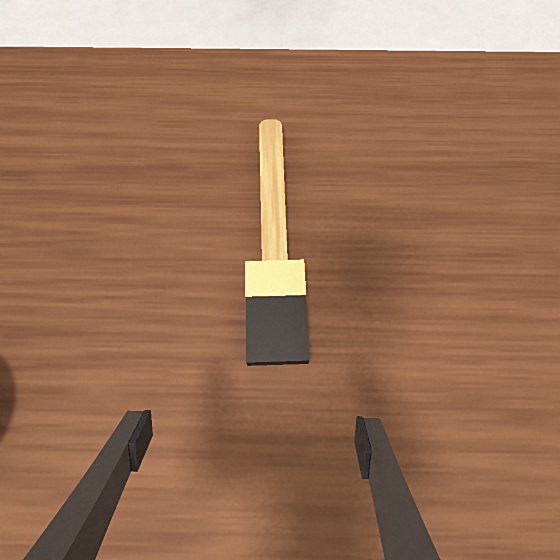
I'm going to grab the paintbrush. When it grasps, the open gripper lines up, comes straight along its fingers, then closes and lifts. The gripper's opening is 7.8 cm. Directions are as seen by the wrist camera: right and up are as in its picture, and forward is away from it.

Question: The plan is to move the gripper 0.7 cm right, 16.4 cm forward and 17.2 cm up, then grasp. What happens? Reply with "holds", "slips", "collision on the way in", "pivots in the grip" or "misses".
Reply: misses
